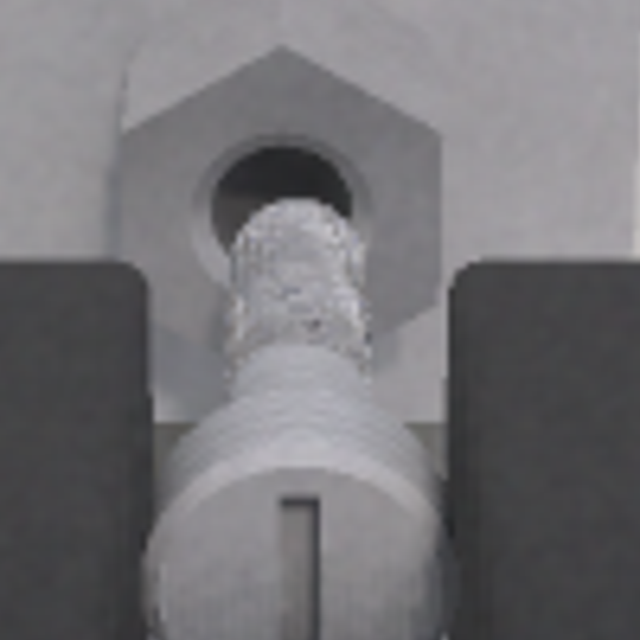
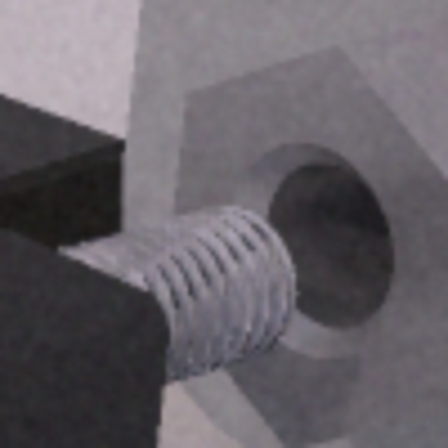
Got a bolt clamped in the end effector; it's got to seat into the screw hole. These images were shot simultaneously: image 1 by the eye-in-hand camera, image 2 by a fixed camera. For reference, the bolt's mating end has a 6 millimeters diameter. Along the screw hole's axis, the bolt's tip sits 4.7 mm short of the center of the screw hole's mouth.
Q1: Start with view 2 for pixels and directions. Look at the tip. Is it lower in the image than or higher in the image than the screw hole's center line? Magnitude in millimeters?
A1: Lower, 0.4 mm
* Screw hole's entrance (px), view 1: (282, 220)
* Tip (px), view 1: (297, 260)
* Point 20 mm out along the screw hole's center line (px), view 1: (281, 404)
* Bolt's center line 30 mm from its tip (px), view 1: (299, 575)
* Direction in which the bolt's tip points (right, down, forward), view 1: [0.00, -0.44, 0.90]
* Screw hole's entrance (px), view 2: (312, 250)
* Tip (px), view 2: (242, 280)
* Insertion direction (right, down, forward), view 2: [0.72, -0.18, 0.66]
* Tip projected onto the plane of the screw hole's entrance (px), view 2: (325, 256)
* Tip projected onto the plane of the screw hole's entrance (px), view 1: (296, 220)
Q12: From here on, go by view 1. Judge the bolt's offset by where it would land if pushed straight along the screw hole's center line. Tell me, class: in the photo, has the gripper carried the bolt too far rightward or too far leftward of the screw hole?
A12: It has carried it too far rightward.
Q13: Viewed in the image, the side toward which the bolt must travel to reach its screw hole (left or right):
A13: Left
